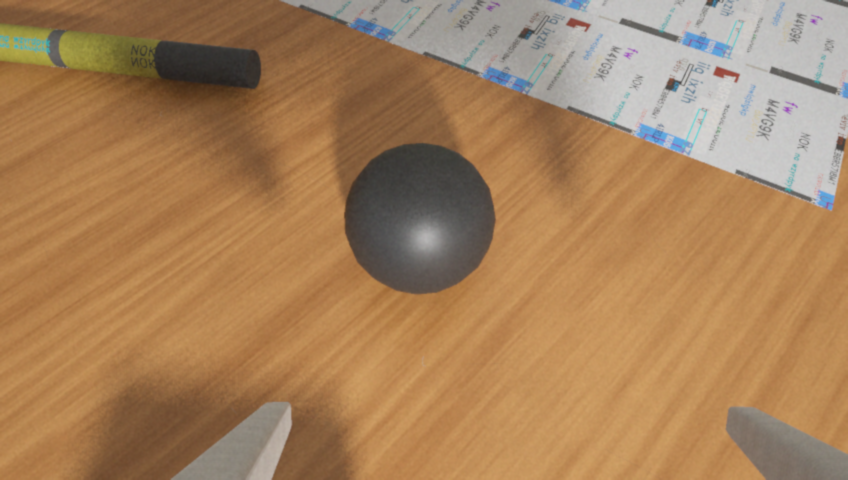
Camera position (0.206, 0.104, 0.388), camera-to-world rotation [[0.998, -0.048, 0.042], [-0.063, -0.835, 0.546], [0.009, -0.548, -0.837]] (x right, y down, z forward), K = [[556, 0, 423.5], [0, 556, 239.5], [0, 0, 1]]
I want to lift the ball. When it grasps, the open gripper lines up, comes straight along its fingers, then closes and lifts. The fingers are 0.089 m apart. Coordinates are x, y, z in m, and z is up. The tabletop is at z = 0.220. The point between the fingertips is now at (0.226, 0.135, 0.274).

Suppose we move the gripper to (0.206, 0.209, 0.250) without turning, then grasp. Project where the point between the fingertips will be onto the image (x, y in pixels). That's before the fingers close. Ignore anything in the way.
(398, 201)

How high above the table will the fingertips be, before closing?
0.030 m

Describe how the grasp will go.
It's held firmly, and lifts cleanly.

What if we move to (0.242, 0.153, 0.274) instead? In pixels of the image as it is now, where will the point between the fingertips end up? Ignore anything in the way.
(570, 329)

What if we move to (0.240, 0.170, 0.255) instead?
(531, 300)

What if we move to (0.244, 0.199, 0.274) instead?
(539, 170)

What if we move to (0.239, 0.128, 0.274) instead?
(579, 446)
